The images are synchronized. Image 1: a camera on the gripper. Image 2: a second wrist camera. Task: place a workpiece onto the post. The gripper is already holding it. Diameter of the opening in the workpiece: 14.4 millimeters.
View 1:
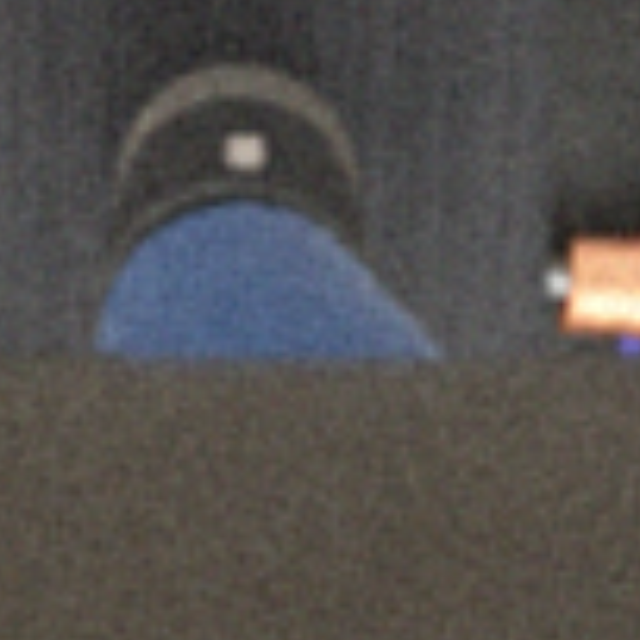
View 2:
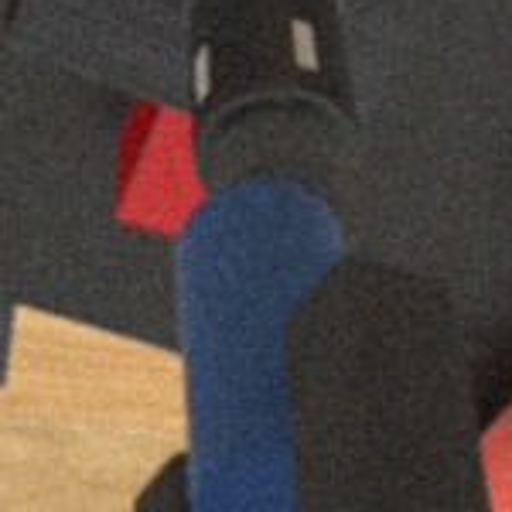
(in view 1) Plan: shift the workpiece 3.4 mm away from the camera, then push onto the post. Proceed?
No. Swing the workpiece's rear end 9° left and 3° away from the camera, pivoting on its leading end. Then make that move, and guide it straight on.

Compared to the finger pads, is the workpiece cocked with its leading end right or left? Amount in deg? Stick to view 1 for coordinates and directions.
Unclear from this view: probably between 38° left and 9° left. A closer look or another angle would help.
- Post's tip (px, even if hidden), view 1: (237, 378)
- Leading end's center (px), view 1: (238, 341)
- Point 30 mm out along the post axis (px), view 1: (236, 569)
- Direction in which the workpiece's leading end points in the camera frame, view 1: [-0.24, -0.25, 0.94]
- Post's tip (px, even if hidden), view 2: (284, 237)
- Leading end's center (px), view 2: (257, 248)
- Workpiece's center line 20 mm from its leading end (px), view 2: (276, 372)
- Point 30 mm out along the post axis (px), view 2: (307, 467)
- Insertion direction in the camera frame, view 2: [-0.06, -0.75, 0.66]
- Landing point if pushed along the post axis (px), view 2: (256, 226)
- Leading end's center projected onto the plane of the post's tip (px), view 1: (238, 325)

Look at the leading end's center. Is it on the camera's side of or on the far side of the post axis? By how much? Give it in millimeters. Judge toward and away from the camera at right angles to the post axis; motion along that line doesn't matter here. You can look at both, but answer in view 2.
2.0 mm to the camera's side

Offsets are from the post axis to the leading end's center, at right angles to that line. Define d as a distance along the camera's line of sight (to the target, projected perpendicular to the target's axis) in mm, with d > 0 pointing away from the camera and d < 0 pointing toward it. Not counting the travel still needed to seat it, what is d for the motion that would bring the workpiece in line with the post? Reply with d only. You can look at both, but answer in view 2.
2.0
